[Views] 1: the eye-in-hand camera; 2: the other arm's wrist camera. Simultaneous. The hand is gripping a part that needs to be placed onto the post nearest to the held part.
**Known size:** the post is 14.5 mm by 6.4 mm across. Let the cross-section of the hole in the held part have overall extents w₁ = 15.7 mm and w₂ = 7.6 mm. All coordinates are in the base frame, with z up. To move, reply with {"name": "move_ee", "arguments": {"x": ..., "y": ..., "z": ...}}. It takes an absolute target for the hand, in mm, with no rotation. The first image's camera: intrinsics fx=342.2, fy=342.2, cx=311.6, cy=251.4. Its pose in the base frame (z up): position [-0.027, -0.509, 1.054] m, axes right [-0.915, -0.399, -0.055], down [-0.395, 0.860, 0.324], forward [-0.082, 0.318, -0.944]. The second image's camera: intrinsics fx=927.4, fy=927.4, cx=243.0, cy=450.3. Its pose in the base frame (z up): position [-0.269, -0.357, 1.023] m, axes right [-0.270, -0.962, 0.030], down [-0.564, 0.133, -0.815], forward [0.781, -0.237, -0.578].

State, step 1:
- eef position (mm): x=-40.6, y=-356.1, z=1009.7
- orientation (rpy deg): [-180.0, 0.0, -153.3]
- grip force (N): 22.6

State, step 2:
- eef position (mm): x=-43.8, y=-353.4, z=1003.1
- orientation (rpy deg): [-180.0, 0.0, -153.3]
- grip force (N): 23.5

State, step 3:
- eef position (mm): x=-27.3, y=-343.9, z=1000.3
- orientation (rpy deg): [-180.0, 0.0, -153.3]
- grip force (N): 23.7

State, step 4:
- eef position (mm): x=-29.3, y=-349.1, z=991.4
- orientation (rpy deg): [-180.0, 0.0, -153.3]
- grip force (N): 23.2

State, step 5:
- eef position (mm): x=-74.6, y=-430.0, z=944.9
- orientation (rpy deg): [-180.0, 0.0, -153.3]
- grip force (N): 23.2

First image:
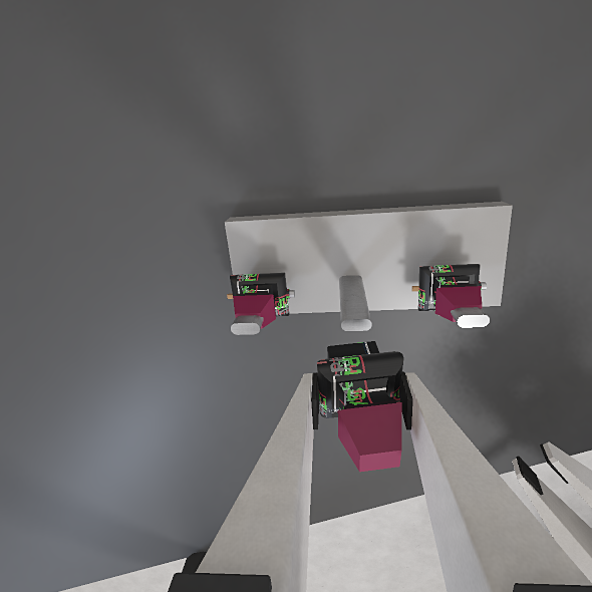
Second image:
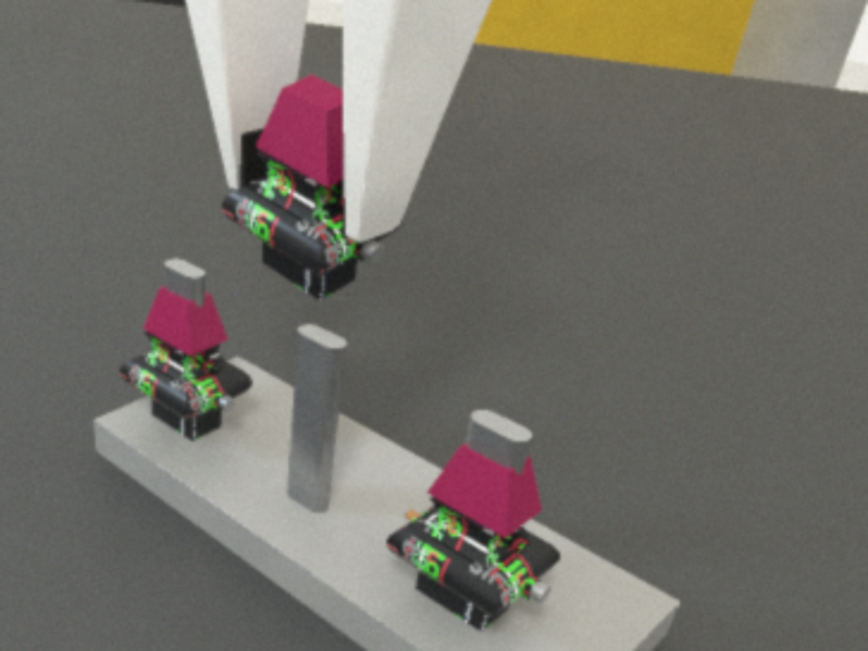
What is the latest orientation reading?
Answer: [-180.0, 0.0, -153.3]
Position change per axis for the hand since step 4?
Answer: x=-45.3, y=-80.9, z=-46.5
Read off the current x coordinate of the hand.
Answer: -74.6
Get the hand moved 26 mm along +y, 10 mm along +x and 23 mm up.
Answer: {"name": "move_ee", "arguments": {"x": -64.6, "y": -404.0, "z": 967.9}}
